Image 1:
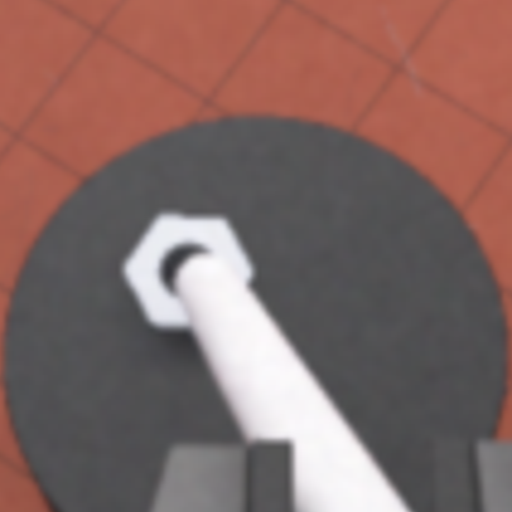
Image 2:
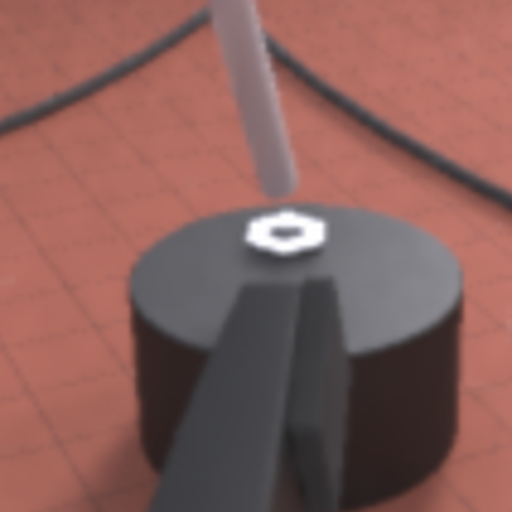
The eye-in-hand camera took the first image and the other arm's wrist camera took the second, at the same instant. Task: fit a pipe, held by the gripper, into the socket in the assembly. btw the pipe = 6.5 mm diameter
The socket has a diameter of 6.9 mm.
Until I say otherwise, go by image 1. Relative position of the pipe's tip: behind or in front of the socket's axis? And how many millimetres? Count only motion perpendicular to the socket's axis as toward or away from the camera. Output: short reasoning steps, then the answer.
Image 1: tip at [206, 286], socket at [188, 270]
Image 2: tip at [278, 183], socket at [286, 232]
Let g be the gap along the axis, d the offset away from image 1's camera, and s the offset to the right in image 1
s ≈ 1.7 mm
In image 1 it looks -1.9 mm out along the axis: 0.36 g + 0.93 d - 0.01 s = -1.9
In image 2 it looks 8.1 mm out along the axis: 0.9 g + 0.41 d - 0.17 s = 8.1
Solving: g = 12.4 mm, d = -6.8 mm
Answer: 6.8 mm in front
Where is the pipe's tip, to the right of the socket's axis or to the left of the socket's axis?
Right
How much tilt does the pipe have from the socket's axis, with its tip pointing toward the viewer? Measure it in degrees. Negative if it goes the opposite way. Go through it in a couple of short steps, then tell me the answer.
Tip at [206, 286]
50 mm back along its center line: [262, 379]
If it were straight, that would be at [175, 64]
The difference has a component of 291.8 px toward the viewer
At about 11.71 px/mm, that's 291.8 / 11.71 = 24.9 mm
Its rear end leans asin(24.9 / 50) = 30° that way, so its tip points away from the viewer
Answer: -30
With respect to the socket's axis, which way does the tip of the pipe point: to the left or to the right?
Left
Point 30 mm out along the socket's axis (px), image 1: [170, 158]
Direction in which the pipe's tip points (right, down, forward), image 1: [-0.10, -0.22, 0.97]
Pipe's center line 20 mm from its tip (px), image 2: [258, 108]
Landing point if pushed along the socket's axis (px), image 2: [280, 250]
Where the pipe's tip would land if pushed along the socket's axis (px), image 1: [212, 326]
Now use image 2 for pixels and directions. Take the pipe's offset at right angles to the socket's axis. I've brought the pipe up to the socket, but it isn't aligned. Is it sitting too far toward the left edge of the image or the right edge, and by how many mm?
The left edge, 1.1 mm
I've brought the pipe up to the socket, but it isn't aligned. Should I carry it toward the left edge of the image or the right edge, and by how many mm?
The right edge, 1.1 mm
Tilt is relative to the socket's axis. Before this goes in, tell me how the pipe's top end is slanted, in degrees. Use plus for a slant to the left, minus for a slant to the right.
+8°
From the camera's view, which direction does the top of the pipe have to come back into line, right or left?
Right
